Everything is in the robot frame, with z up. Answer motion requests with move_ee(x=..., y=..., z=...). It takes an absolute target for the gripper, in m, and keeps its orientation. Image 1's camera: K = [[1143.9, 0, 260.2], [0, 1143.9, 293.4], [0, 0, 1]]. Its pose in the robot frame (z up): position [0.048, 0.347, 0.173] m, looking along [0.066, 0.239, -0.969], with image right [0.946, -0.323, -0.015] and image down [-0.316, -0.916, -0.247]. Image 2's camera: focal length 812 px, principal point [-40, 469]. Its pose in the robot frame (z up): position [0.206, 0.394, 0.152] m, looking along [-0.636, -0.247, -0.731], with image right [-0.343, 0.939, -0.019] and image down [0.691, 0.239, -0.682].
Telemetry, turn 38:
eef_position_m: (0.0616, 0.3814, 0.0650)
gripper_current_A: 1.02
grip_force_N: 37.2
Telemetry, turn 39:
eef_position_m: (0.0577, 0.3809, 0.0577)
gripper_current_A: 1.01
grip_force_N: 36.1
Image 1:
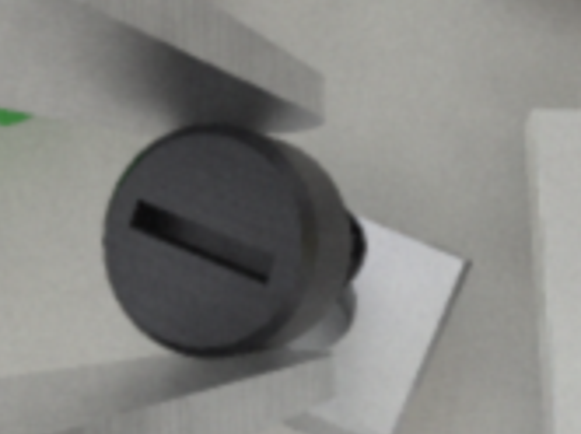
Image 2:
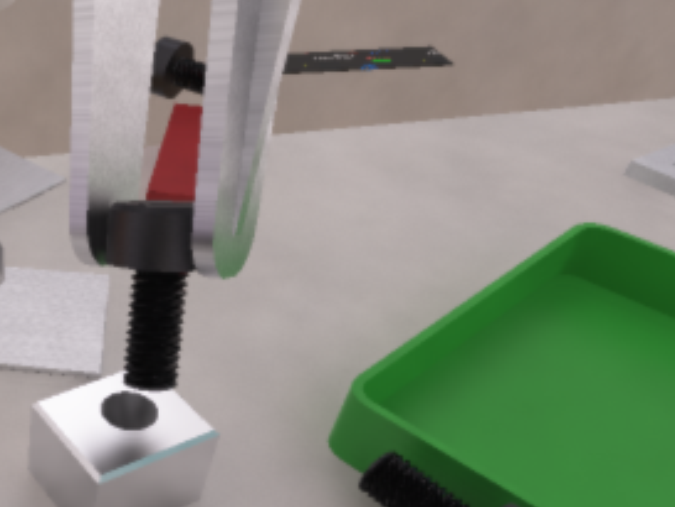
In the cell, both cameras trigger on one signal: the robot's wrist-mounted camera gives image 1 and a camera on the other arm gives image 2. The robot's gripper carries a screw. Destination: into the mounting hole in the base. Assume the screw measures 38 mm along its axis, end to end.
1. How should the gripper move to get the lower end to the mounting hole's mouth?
move_ee(x=0.0545, y=0.3773, z=0.0462)

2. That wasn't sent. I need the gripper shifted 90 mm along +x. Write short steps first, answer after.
Now at (0.0577, 0.3809, 0.0577)
Move by (0.0900, 0.0000, 0.0000)
x: 0.0577 + 0.0900 = 0.1477
y: 0.3809 + 0.0000 = 0.3809
z: 0.0577 + 0.0000 = 0.0577
Answer: move_ee(x=0.1477, y=0.3809, z=0.0577)

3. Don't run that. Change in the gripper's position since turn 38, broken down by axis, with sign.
(-0.0039, -0.0005, -0.0073)
